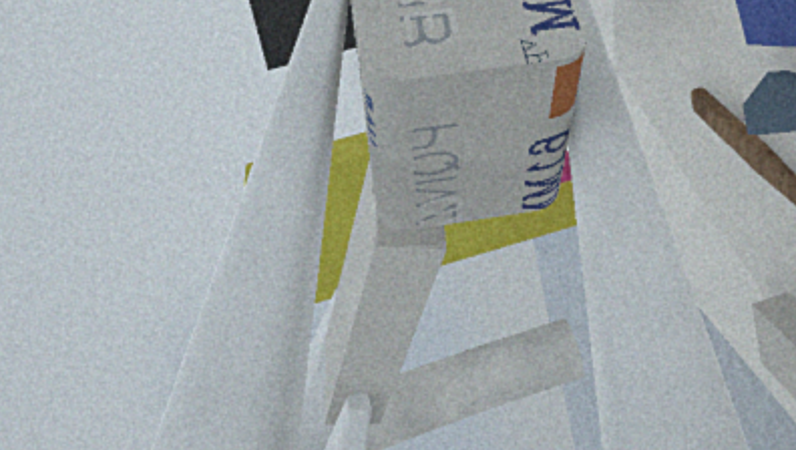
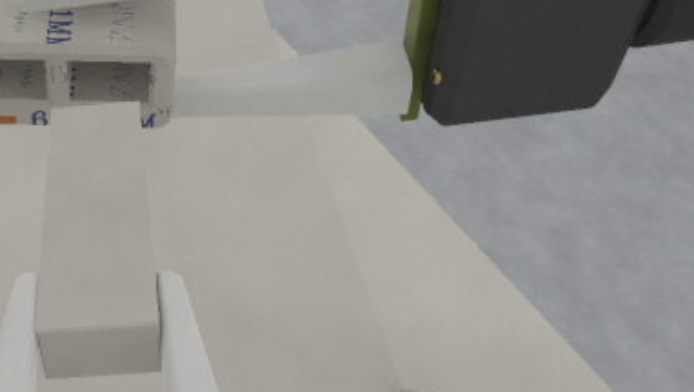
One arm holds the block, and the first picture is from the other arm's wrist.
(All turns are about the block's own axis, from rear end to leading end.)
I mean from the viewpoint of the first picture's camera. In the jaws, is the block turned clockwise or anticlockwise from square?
Clockwise

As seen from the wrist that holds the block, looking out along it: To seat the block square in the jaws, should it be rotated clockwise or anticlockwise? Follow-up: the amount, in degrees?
5° clockwise

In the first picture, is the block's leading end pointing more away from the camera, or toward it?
Toward

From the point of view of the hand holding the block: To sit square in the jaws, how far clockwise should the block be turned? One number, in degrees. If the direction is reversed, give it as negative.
5
